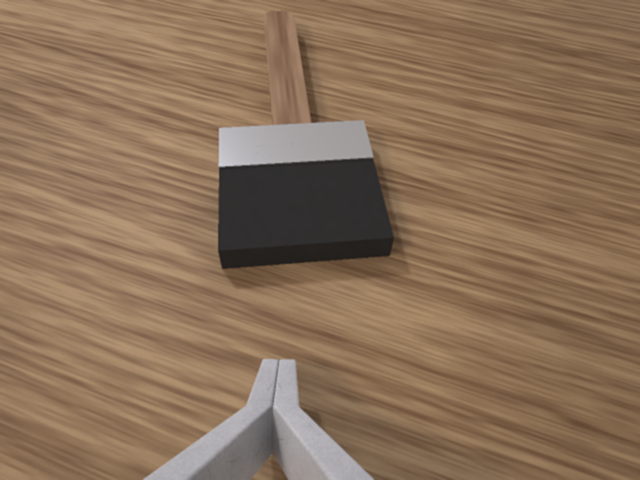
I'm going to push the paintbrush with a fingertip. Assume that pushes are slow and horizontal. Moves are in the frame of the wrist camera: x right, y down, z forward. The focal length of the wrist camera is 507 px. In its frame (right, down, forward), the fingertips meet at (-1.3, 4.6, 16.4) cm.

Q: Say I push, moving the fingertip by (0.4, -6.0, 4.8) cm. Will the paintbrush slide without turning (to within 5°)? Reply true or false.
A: true
